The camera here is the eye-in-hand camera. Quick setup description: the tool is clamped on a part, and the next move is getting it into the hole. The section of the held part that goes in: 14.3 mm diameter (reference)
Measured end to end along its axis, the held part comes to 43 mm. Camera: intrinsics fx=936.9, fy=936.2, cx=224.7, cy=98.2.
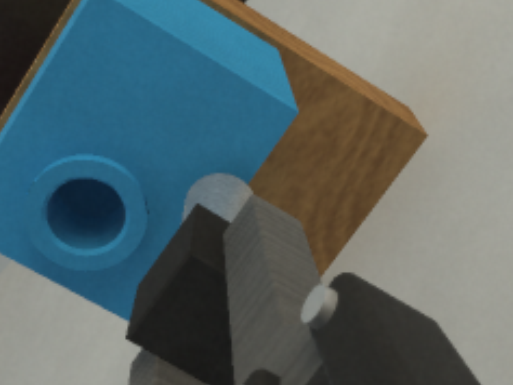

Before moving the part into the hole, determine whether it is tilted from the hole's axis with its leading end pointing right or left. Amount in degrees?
right, 4°
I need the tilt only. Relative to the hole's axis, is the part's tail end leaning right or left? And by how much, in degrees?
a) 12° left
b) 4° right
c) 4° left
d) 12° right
c
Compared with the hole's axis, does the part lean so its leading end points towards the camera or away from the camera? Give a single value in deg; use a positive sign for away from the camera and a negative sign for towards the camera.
-1
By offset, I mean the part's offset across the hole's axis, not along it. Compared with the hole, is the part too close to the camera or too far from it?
Too close
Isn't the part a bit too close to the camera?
Yes
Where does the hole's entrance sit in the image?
[85, 216]
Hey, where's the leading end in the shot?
[220, 205]
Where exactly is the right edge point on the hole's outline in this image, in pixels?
[125, 219]
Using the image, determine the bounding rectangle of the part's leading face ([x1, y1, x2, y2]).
[185, 173, 256, 237]
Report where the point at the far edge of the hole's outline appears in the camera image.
[83, 251]
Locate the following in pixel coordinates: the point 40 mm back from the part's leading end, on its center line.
[210, 316]
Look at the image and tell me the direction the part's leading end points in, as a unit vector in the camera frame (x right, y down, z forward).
[0.04, -0.34, 0.94]
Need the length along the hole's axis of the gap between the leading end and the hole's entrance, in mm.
1 mm
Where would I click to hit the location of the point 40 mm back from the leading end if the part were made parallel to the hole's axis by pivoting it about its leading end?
[228, 312]
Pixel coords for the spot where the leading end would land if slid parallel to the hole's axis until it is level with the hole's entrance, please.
[220, 204]
